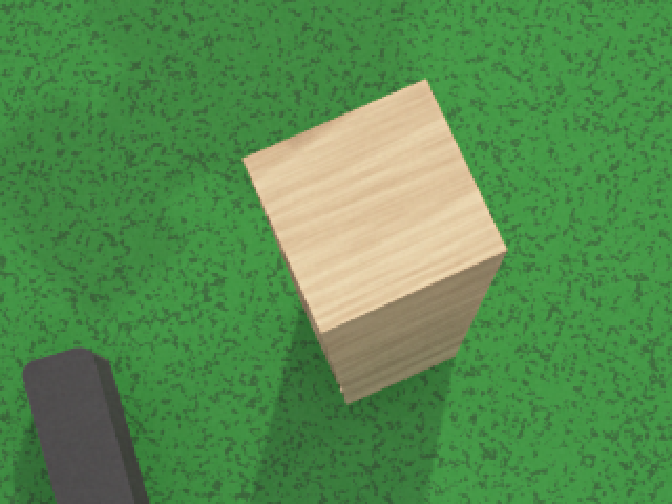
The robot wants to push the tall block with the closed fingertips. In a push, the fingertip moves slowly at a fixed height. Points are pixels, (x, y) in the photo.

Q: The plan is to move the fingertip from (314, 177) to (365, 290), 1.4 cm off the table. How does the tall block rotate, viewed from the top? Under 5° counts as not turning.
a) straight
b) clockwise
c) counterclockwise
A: a
